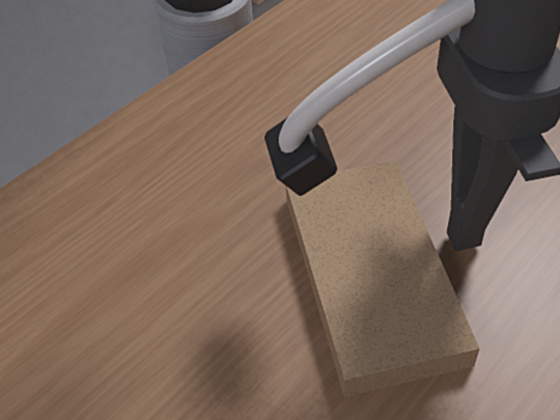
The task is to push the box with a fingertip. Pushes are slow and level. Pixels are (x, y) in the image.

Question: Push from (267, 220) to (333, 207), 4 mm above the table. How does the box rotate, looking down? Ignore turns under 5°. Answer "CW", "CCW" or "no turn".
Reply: CW
